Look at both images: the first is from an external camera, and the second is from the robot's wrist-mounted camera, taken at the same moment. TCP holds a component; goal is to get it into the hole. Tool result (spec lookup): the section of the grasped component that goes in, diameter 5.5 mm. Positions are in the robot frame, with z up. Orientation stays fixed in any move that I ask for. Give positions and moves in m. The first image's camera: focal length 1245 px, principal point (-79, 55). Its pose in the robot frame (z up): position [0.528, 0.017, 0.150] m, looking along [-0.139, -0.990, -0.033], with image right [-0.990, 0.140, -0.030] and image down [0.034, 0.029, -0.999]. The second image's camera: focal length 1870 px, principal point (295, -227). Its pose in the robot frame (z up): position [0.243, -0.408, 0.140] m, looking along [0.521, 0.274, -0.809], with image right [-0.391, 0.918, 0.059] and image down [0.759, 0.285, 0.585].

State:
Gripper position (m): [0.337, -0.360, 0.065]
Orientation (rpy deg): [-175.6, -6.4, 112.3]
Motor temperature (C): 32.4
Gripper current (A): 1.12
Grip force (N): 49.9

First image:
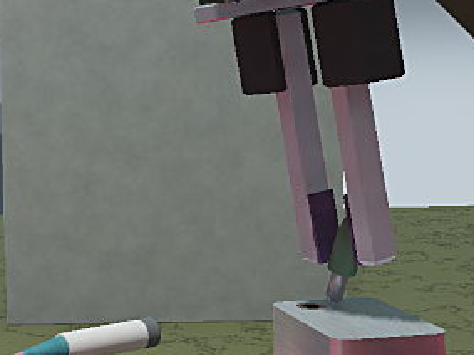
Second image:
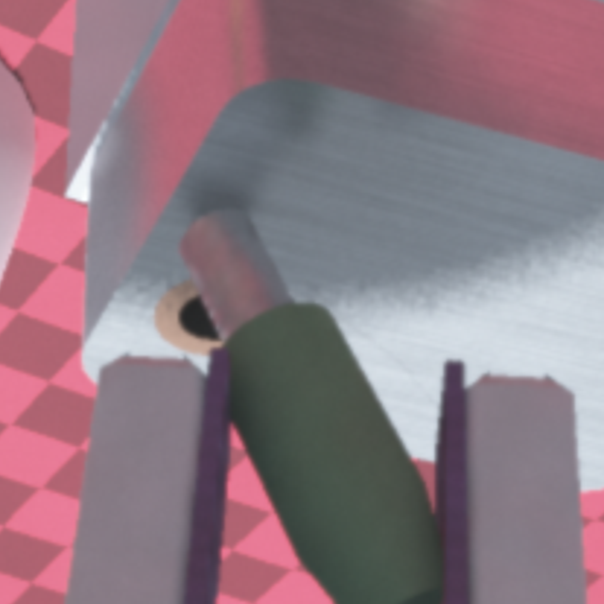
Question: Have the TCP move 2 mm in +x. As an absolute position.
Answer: [0.339, -0.360, 0.065]
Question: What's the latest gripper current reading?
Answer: 1.12 A
